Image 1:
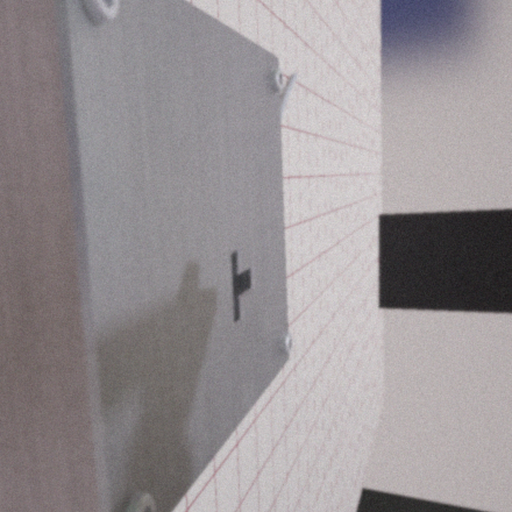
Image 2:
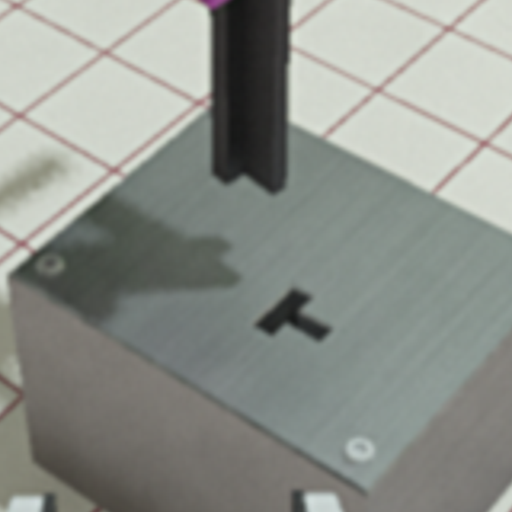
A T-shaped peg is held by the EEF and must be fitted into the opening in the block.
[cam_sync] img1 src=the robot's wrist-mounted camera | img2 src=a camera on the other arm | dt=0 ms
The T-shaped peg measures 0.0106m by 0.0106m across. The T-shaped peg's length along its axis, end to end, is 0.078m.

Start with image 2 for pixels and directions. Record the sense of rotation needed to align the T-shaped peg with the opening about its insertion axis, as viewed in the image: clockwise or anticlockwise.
anticlockwise
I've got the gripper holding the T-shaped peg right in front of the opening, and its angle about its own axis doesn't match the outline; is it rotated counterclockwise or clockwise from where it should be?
It's rotated 9° clockwise from where it should be.
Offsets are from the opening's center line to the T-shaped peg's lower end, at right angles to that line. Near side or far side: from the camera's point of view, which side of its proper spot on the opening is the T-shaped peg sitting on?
Far side
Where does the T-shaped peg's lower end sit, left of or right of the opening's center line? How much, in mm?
7.4 mm left
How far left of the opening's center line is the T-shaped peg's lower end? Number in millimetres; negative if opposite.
7.4
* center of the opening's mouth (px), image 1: (244,283)
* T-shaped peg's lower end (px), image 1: (382,261)
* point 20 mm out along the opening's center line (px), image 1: (384,286)
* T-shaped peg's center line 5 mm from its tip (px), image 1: (431,261)
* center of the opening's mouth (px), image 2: (299,319)
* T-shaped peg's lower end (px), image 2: (257,175)
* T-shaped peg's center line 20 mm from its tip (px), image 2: (258,81)
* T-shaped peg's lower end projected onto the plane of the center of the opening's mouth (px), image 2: (256,264)
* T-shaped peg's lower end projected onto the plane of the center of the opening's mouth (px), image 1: (214,261)
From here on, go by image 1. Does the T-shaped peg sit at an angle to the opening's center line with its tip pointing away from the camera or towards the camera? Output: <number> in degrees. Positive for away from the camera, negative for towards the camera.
0
